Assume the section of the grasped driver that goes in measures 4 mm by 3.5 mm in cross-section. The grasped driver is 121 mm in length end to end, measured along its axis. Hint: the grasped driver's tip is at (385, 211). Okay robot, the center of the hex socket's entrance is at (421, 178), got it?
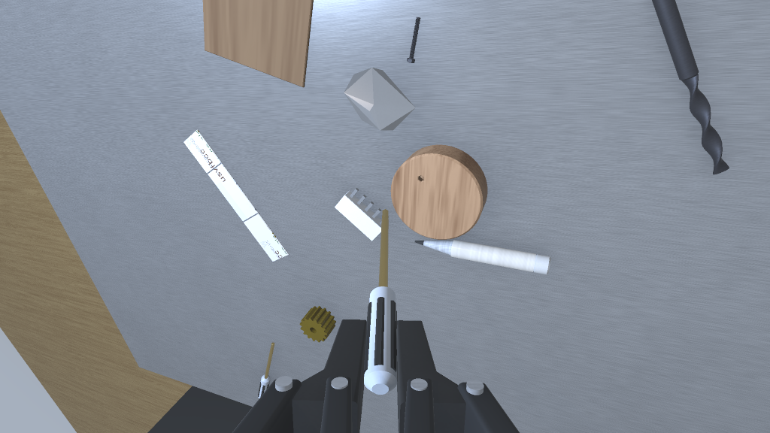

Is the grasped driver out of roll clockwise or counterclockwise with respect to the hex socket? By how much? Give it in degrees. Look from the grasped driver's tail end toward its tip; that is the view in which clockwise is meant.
Can't tell exactly from this view: somewhere between 32° clockwise and 12° counterclockwise. I'd look again from closer, or from another side.
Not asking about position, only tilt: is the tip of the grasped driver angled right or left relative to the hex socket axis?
left
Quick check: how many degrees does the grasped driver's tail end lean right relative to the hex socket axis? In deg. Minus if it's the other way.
21
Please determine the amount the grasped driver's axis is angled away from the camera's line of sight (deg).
28°
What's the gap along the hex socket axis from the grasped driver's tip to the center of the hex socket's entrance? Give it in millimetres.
51 mm
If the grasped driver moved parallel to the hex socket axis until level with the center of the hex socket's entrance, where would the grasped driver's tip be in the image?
(413, 178)
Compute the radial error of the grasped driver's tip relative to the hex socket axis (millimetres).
5 mm
